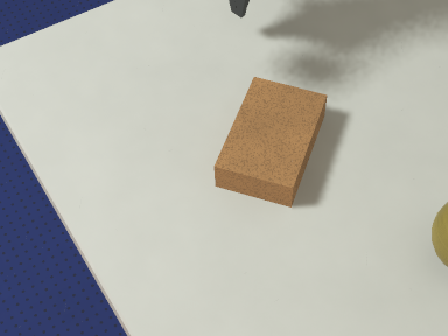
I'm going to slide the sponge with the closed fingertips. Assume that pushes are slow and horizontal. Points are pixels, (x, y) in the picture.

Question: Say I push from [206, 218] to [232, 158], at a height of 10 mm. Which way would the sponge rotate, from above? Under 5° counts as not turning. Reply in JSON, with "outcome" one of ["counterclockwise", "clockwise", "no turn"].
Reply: {"outcome": "clockwise"}

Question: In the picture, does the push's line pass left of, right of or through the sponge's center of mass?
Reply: Left of it

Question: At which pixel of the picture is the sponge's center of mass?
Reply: [272, 140]
